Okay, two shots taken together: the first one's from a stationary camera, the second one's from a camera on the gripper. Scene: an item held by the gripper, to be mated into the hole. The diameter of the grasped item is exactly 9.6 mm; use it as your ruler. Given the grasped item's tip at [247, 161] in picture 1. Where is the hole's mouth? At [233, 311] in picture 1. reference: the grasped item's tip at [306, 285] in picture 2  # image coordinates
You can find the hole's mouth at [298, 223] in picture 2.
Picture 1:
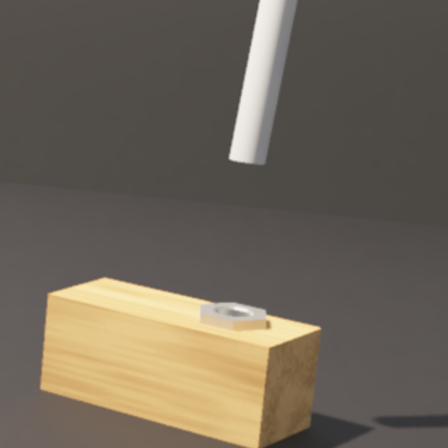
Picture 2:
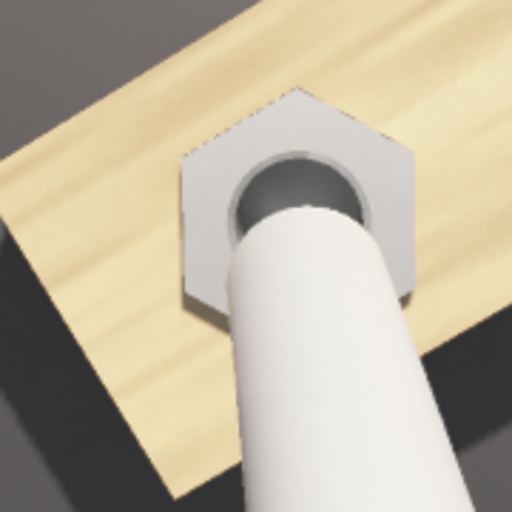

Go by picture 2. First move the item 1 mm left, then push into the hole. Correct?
No. Swing the item's back end 4° left and 8° toward the top of the picture, pivoting on its tip. Then make that move, and slide it straight in.
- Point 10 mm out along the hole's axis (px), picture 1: [236, 277]
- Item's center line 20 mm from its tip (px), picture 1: [261, 90]
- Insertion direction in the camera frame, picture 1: [-0.04, 0.97, 0.24]
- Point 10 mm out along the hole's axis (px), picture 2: [297, 235]
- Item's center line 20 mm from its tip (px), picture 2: [328, 382]
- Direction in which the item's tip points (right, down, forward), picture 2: [0.01, -0.29, 0.96]
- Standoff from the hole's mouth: 43 mm
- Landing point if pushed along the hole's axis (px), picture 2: [310, 222]
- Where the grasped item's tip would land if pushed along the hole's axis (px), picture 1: [231, 310]
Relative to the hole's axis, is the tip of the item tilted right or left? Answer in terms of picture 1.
Left
